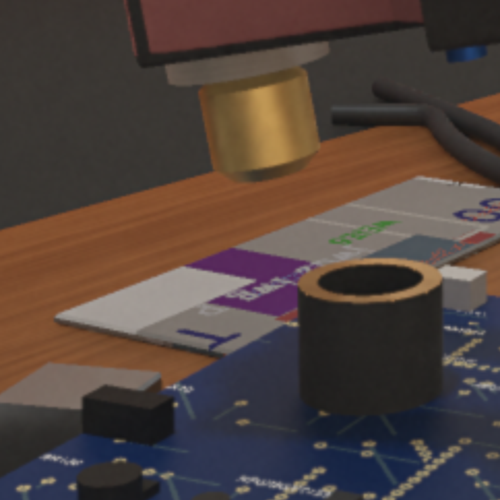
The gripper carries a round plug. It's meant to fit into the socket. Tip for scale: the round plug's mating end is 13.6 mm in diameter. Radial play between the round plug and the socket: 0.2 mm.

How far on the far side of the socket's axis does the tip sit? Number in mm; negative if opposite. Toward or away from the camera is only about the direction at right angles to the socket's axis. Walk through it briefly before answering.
Tip at x=270, y=172, socket at x=370, y=279
Gap along the axis ≈ 16.0 mm
Pushed straight in, it lands at x=272, y=293
Its miss has a component of 8.5 px nearer to the camera
Scale that way ≈ 2.37 px/mm
Offset = 8.5 / 2.37 = 3.6 mm
Answer: -3.6
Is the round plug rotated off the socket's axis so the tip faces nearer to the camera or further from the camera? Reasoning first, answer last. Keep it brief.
If it were straight, the round plug would be seen about 76° from end-on
It's seen about 79° from end-on
Its upper end leans 79 - 76 = 3° further from the camera, so its tip points nearer to the camera
Answer: nearer
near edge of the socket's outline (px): x=372, y=296
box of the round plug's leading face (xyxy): [232, 162, 307, 183]
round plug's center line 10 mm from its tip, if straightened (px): x=268, y=96
